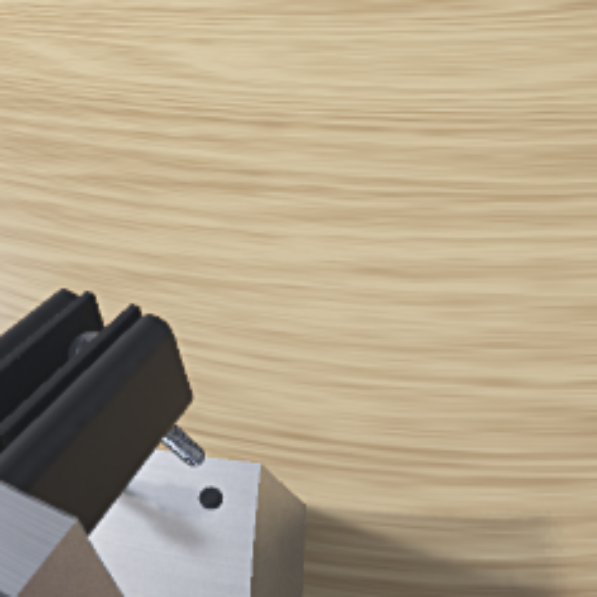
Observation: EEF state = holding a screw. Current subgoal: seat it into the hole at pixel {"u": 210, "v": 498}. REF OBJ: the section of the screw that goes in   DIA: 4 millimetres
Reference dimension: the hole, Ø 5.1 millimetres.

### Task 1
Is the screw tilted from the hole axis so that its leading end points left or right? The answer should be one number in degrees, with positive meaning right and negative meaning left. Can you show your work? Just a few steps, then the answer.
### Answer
Leading end at (194, 456)
10 mm back along its center line: (165, 430)
If it were straight, that would be at (165, 430)
The difference has a component of 0.0 px right
At about 6.0 px/mm, that's 0.0 / 6.0 = 0.0 mm
Its tail end leans asin(0.0 / 10) = 0° that way
Final answer: 0
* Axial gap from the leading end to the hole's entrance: 30.0 mm
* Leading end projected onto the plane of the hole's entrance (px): (265, 514)
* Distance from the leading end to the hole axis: 11.5 mm
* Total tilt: 0 degrees
